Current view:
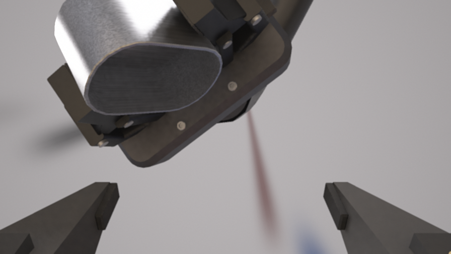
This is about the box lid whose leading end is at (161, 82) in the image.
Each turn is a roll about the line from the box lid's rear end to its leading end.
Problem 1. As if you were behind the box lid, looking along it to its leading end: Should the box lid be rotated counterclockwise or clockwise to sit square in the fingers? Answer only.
Counterclockwise

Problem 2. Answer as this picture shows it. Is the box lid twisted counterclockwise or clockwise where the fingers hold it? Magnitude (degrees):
29.7 deg counterclockwise

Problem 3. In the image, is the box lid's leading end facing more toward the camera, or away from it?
Toward
